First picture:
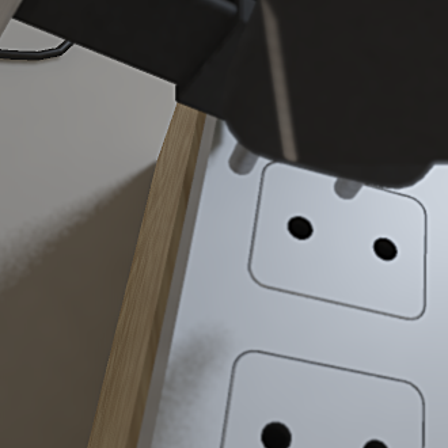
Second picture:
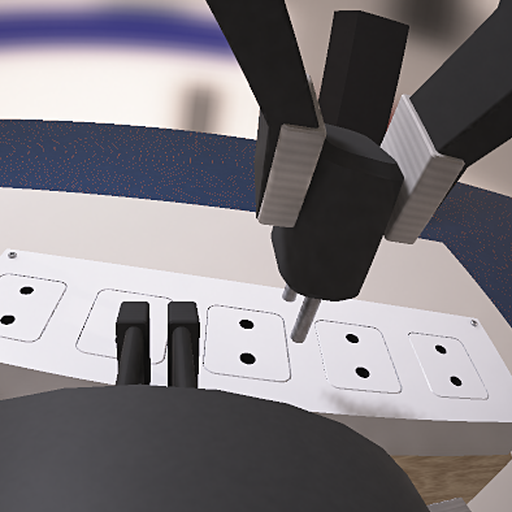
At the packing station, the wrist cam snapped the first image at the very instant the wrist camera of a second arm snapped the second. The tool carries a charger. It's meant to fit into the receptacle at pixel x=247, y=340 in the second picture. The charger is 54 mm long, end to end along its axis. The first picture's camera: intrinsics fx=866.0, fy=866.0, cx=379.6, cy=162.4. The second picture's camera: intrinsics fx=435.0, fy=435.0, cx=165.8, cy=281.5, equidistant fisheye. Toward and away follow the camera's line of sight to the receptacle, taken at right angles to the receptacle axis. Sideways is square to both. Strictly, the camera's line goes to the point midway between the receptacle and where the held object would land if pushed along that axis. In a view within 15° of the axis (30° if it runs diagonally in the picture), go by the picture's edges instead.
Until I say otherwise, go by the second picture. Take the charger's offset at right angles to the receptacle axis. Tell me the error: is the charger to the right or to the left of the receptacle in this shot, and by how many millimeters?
To the right, 12.0 millimeters

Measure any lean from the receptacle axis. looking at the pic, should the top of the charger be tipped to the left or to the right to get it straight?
left

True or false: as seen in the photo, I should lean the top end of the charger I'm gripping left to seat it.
True

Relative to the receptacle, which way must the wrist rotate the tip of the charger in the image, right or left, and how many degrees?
Right, 2 degrees

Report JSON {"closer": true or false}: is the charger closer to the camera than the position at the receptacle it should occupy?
{"closer": true}

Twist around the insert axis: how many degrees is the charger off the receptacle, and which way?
2°, counterclockwise
